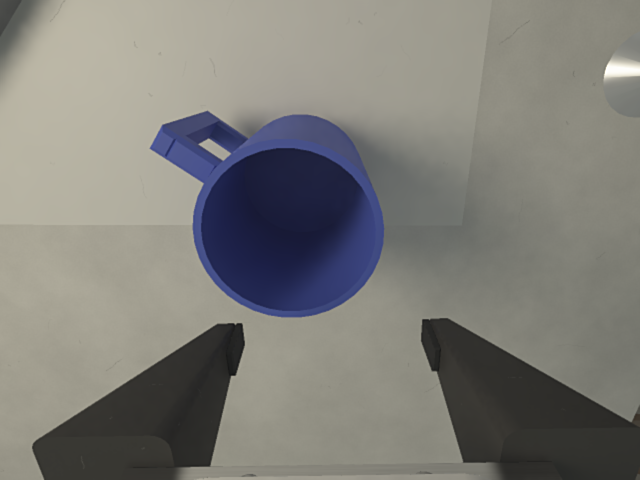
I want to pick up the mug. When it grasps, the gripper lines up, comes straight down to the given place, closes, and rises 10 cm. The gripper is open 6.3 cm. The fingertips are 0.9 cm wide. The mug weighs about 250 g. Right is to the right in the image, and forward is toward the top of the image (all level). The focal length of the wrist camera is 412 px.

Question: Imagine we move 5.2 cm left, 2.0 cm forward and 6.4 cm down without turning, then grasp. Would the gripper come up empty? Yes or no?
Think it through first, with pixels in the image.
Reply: Open fingertips: (157, 220) and (287, 216)
Their height above the table: 7.8 cm
Way in: clear.
The fingers overlap it by 2.7 cm from their tips.
Width at the pads: 0.3 cm
Once gripped, the pads press on it head-on.
Weight: about 250 g
Center of mass: (287, 190), 3.3 cm horizontally from the middle of where it's gripped
The pads can hold that.
Answer: No

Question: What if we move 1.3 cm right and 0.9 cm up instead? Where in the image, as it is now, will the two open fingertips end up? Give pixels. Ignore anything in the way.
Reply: (278, 350) and (467, 345)

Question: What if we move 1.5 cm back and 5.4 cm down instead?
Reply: (266, 294) and (394, 291)
